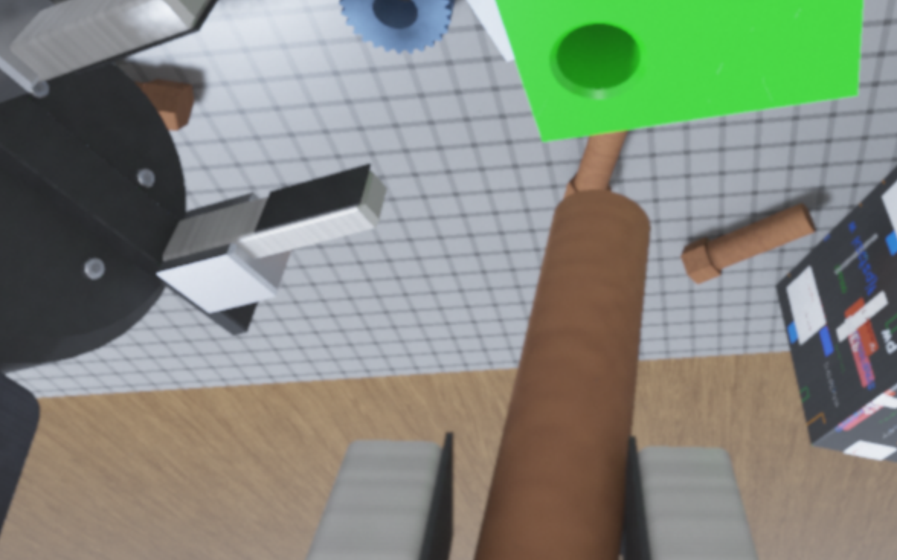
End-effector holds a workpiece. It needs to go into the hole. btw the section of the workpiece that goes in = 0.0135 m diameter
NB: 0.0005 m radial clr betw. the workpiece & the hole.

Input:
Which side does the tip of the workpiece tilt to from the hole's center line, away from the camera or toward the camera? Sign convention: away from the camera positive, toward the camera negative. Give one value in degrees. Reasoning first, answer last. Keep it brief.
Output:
If it were straight, the workpiece would be seen about 51° from end-on
It's seen about 49° from end-on
Its back end leans 51 - 49 = 2° toward the camera, so its tip points away from the camera
Answer: 2
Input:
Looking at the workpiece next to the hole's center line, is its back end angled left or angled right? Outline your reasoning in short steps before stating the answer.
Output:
Tip at [601, 224]
30 mm back along its center line: [567, 436]
If it were straight, that would be at [606, 444]
The difference has a component of 38.9 px left
At about 9.4 px/mm, that's 38.9 / 9.4 = 4.1 mm
Its back end leans asin(4.1 / 30) = 8° that way, so its tip points right
Answer: left
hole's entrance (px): [598, 61]
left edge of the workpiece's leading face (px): [552, 220]
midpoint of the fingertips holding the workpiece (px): [539, 485]
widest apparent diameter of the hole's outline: 85 px
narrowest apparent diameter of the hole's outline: 67 px
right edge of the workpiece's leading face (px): [651, 228]
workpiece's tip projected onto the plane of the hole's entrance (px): [597, 62]
